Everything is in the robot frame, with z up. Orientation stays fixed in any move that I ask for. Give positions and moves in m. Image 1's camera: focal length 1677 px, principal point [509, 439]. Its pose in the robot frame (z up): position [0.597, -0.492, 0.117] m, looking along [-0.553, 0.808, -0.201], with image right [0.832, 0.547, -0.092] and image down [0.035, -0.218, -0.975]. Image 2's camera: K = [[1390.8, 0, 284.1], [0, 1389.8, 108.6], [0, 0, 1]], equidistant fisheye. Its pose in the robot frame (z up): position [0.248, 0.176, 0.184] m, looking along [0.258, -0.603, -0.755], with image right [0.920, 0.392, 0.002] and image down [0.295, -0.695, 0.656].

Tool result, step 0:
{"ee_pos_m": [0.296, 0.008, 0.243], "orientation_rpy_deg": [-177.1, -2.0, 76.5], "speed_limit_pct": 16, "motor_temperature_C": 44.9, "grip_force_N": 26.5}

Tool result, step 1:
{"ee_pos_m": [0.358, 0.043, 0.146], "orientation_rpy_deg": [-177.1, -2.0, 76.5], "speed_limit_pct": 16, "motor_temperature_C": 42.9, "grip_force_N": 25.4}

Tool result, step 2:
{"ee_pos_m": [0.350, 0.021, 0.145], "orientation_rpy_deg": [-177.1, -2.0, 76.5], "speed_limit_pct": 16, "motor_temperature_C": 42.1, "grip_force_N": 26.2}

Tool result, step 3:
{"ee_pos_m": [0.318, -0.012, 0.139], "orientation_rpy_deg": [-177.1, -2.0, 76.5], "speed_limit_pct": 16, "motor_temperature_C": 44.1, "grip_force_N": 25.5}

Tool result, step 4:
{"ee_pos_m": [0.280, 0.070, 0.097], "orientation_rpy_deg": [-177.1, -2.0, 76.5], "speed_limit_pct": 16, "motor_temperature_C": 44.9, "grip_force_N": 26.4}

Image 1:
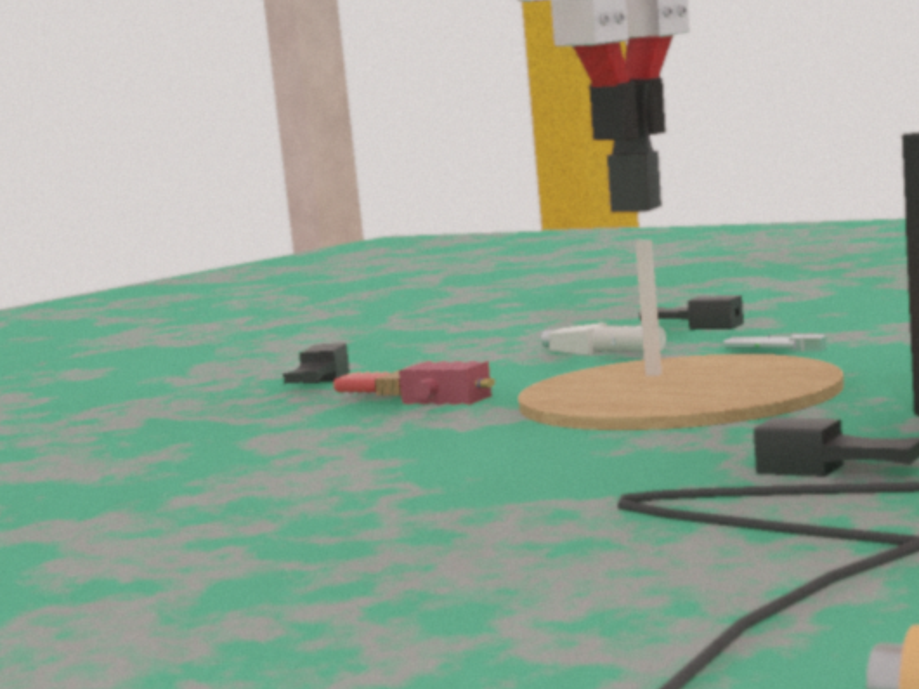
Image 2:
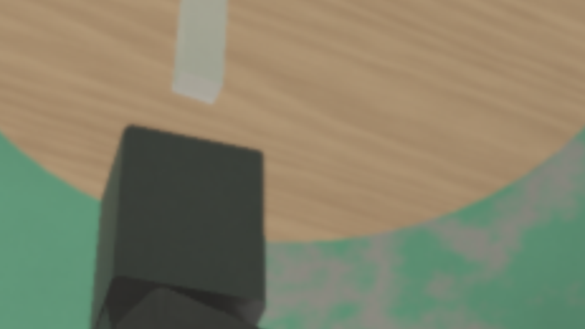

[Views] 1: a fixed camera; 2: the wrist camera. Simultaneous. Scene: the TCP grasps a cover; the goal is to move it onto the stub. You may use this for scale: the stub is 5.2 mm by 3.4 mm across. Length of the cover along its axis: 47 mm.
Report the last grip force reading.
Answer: 26.4 N

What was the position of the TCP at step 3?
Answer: [0.318, -0.012, 0.139]

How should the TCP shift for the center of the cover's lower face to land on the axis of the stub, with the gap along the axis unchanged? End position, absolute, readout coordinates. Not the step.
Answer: [0.280, 0.073, 0.097]
